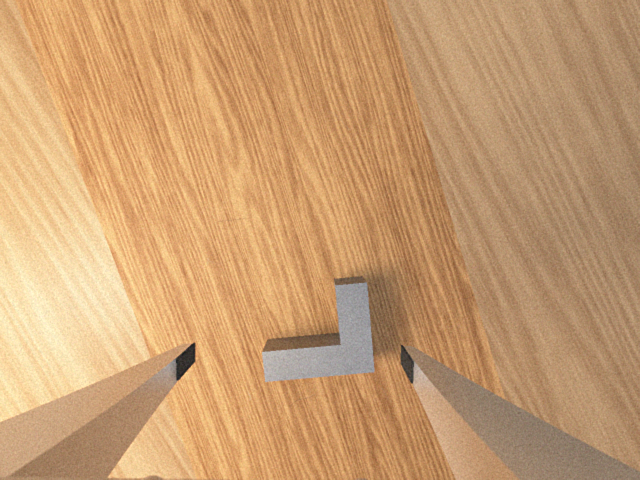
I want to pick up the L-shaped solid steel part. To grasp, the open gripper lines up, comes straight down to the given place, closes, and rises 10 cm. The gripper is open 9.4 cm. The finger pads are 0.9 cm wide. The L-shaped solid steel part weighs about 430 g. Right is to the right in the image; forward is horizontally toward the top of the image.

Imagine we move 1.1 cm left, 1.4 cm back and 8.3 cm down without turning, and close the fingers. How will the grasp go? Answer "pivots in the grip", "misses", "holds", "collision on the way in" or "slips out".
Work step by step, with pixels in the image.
Open fingertips: (227, 321) and (356, 322)
Their height above the table: 0.5 cm
Way in: a finger hits the L-shaped solid steel part at (359, 337).
Answer: collision on the way in
